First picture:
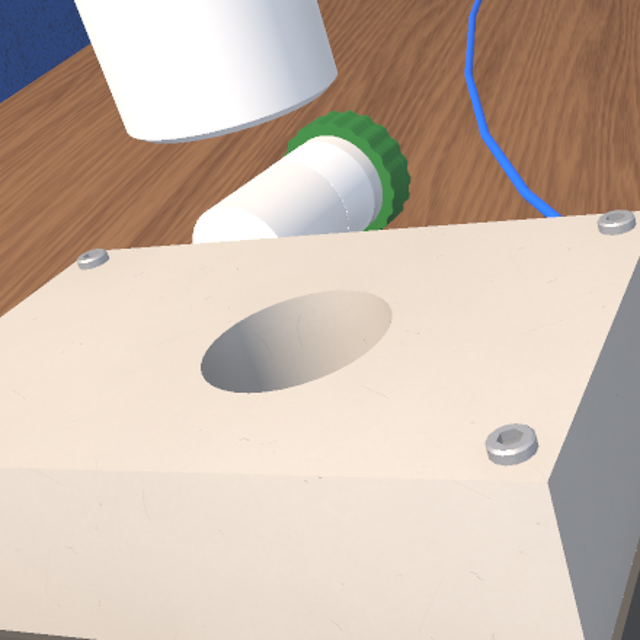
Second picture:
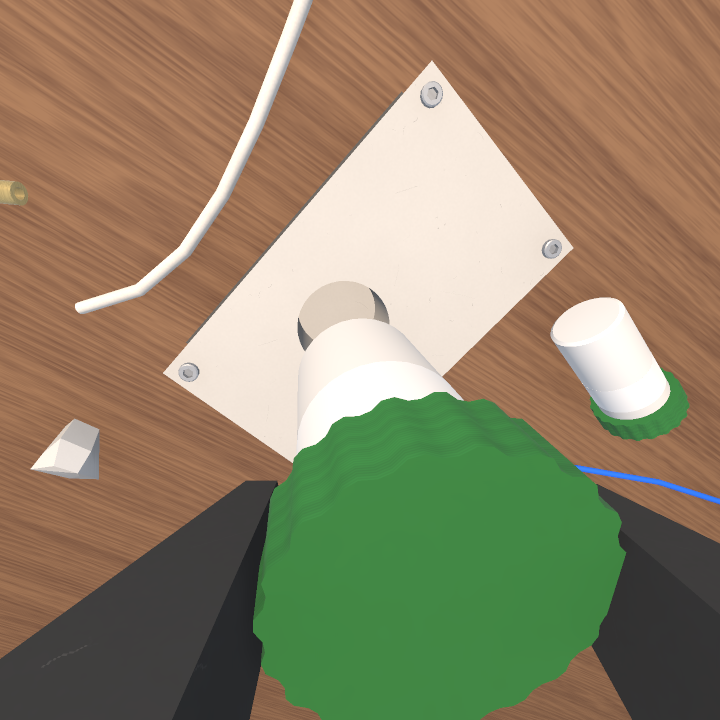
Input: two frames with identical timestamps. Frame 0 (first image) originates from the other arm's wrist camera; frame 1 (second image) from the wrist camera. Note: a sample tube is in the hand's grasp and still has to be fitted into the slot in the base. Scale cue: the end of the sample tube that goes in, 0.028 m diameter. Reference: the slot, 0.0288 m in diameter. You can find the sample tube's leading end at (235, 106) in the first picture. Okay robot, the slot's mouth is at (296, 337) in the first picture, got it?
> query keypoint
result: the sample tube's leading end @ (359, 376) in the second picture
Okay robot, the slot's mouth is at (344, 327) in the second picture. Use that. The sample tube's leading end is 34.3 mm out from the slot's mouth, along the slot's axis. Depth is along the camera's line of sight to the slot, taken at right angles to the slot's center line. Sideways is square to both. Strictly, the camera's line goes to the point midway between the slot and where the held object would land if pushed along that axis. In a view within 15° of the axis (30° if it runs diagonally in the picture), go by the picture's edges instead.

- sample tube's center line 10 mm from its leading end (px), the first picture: (209, 30)
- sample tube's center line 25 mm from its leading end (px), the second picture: (380, 432)
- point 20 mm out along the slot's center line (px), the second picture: (352, 347)
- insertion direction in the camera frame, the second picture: [-0.13, -0.33, 0.93]
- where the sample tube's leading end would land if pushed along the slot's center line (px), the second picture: (343, 335)
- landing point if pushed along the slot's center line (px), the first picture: (313, 331)
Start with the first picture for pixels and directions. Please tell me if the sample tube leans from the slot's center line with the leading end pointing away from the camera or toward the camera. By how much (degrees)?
0°
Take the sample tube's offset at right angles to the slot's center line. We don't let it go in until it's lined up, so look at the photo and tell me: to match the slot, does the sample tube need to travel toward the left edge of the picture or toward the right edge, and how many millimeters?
Toward the left edge, 2.5 mm
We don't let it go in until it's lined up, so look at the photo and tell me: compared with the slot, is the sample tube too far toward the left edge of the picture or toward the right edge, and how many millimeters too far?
Toward the right edge, 2.5 mm
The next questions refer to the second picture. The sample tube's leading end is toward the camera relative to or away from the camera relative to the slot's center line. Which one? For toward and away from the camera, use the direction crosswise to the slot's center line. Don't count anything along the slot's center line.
away
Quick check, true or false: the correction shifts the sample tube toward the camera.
True
